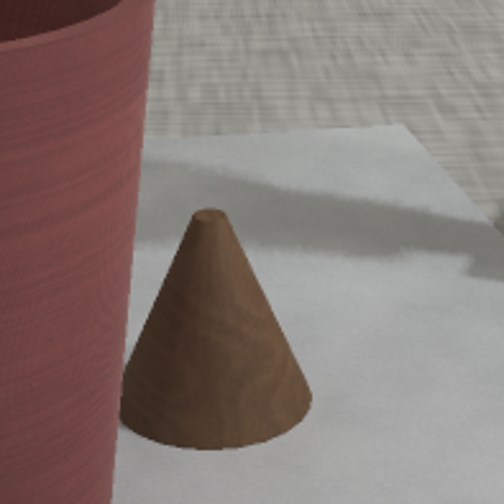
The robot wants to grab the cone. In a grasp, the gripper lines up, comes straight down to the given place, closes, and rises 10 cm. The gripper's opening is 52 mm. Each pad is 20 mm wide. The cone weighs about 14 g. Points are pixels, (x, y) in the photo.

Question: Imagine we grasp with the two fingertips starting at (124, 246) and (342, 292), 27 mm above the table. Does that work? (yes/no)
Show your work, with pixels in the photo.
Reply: Way in: clear.
The fingers overlap it by 16 mm from their tips.
Width at the pads: 19 mm
Once gripped, the pads press on it about 25° from head-on.
Weight: about 14 g
Center of mass: (211, 345), 4 mm horizontally from the middle of where it's gripped
The pads can hold that.
Answer: yes
